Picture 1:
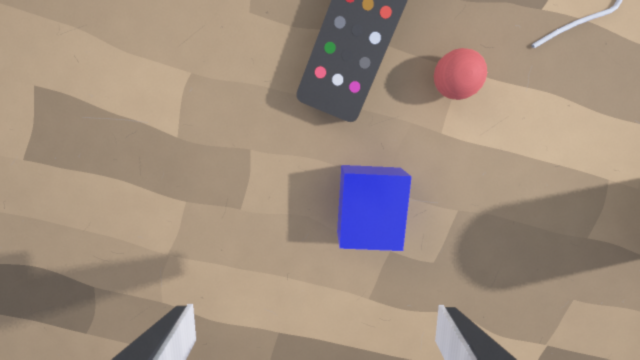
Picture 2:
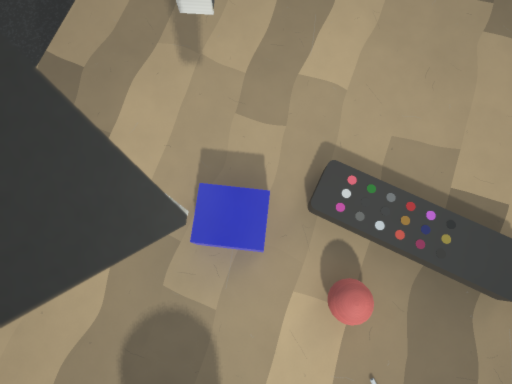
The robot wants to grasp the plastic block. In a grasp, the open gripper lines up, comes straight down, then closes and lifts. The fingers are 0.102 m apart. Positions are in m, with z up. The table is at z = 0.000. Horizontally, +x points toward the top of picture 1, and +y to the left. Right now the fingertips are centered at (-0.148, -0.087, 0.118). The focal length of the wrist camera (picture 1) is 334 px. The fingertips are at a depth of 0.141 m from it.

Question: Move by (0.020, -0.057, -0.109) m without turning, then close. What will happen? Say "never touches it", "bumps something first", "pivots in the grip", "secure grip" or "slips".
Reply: secure grip

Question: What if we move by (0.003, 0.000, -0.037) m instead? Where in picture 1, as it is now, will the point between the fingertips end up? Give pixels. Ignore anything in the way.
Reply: (316, 272)
